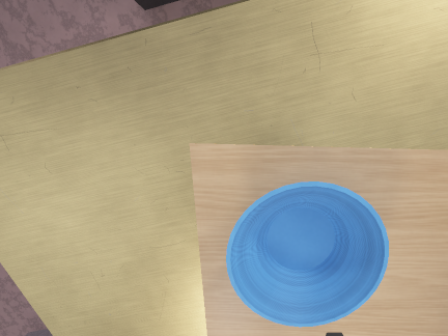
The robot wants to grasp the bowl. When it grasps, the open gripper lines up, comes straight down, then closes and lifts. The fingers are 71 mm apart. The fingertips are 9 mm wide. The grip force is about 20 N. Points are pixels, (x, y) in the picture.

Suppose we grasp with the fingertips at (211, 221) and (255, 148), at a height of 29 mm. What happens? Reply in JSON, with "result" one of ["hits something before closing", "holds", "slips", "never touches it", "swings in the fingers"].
{"result": "never touches it"}
